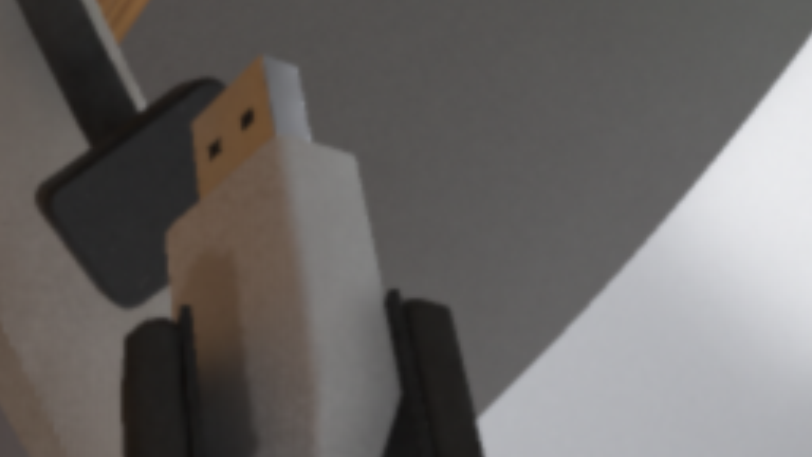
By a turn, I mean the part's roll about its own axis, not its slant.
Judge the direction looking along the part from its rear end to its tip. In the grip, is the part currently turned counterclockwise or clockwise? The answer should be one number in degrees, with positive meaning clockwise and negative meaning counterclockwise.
30
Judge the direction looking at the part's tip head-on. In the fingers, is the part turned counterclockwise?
yes
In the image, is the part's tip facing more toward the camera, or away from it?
away
